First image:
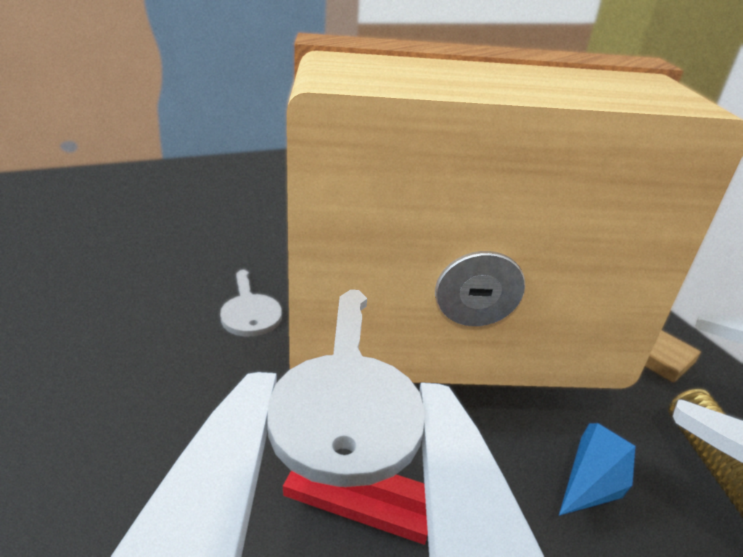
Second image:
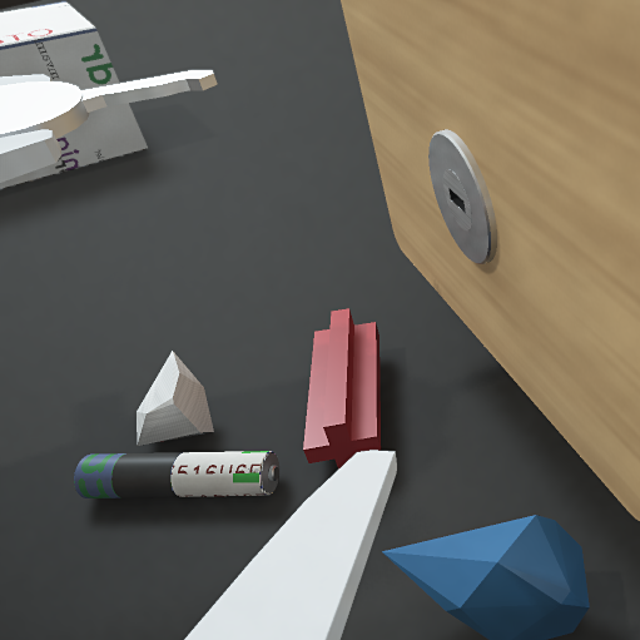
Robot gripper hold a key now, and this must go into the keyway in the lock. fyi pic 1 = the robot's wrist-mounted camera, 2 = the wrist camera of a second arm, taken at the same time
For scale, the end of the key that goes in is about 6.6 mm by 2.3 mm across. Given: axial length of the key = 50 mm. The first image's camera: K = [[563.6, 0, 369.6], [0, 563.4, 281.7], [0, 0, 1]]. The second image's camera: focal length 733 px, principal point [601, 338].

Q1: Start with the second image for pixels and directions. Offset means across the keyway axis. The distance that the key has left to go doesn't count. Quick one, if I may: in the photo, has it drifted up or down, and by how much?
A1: Up, 33.5 mm

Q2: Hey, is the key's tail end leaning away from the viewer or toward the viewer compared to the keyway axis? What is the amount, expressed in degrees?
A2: Away, 3°

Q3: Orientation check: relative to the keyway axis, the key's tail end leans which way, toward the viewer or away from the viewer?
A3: Away

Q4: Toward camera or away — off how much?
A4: 28.6 mm away from the camera.

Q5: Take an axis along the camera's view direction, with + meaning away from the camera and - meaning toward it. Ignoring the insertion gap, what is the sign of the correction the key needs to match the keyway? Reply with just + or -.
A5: -

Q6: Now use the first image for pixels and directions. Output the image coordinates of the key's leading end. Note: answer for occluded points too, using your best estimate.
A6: [354, 293]

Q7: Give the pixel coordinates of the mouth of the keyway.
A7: [480, 292]

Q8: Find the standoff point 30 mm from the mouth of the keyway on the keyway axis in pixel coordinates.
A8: [503, 360]

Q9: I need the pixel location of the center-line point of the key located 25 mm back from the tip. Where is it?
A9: [349, 369]

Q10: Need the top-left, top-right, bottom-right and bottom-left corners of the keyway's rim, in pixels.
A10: [469, 288], [493, 289], [491, 296], [468, 295]

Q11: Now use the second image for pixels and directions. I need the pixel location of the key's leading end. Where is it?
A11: [214, 77]

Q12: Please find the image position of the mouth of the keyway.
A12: [457, 200]

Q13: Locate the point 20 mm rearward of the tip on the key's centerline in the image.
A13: [102, 98]

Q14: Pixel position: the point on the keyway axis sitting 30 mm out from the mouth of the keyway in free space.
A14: [306, 247]

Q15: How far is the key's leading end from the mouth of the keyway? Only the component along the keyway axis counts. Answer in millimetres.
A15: 31.2 mm

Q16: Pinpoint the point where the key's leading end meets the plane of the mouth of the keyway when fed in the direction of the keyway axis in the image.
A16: [366, 46]

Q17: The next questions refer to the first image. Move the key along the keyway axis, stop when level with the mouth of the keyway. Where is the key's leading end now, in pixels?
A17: [353, 227]
